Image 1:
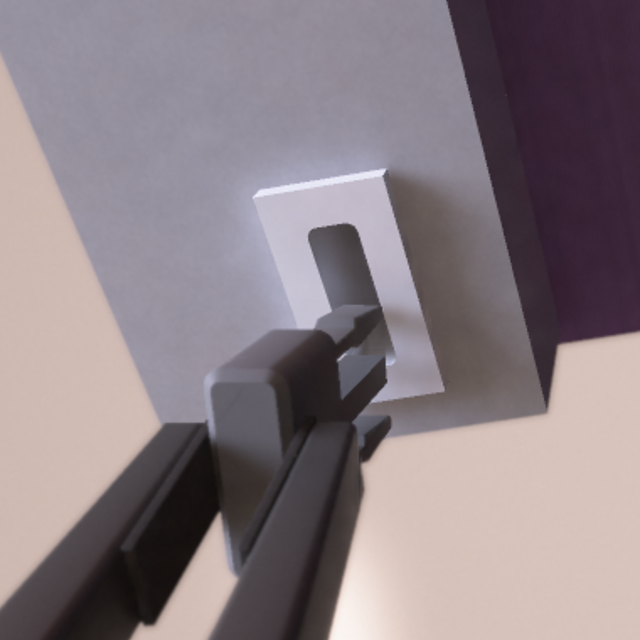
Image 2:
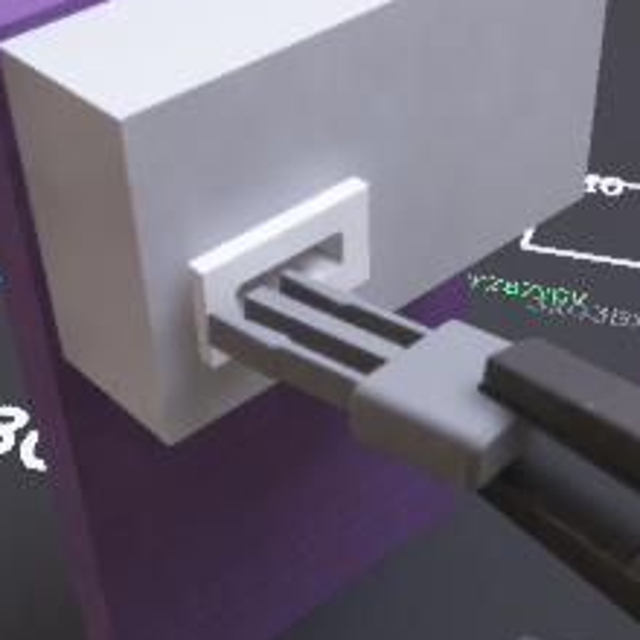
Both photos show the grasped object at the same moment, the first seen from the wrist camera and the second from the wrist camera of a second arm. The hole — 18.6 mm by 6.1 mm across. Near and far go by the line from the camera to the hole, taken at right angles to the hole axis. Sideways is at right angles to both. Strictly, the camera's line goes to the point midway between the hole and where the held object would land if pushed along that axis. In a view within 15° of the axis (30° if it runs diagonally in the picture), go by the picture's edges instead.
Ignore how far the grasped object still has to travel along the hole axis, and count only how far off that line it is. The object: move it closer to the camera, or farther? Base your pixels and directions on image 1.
Closer
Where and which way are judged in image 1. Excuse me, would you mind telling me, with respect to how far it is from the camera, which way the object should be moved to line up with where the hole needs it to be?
Nearer the camera
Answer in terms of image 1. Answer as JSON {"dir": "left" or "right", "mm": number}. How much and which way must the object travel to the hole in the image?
{"dir": "left", "mm": 5.1}
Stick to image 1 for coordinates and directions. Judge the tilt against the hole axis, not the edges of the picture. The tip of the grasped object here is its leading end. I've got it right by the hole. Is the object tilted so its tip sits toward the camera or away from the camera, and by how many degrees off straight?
Tip away from the camera, 8°
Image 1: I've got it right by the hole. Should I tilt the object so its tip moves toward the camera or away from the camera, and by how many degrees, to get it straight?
Tip toward the camera, 8°
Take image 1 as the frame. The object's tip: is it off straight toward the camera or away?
Away, by 8°.
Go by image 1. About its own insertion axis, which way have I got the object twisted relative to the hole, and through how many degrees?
Clockwise, through 10 degrees.
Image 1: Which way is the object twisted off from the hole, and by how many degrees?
Clockwise, 10°
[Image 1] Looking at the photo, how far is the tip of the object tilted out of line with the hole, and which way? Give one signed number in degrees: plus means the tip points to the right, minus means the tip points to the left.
7°
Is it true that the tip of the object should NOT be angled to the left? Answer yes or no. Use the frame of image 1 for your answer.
no
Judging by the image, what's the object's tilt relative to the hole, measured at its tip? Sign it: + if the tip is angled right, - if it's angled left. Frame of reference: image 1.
7°
